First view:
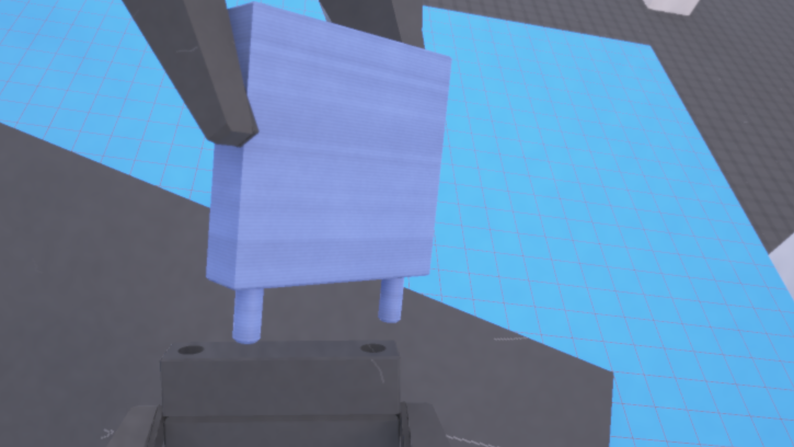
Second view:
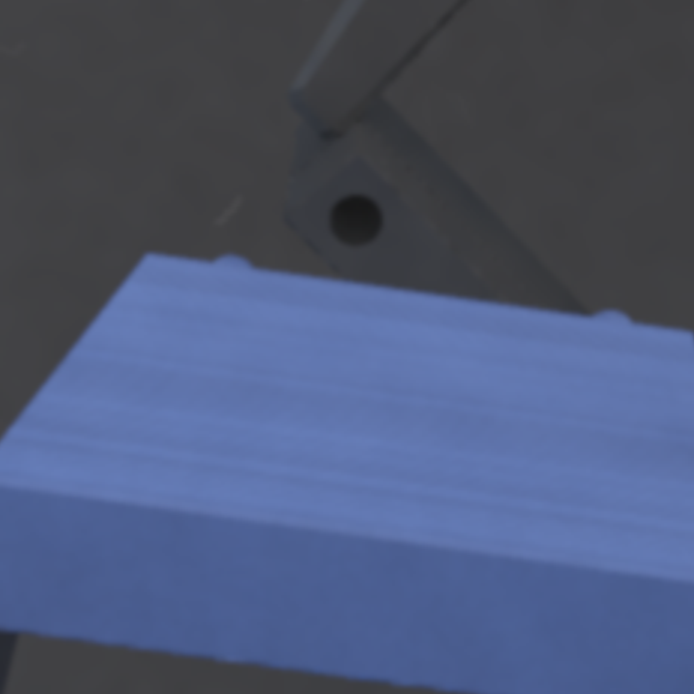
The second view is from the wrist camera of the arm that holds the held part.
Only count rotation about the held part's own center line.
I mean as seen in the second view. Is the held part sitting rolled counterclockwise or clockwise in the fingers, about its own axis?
clockwise
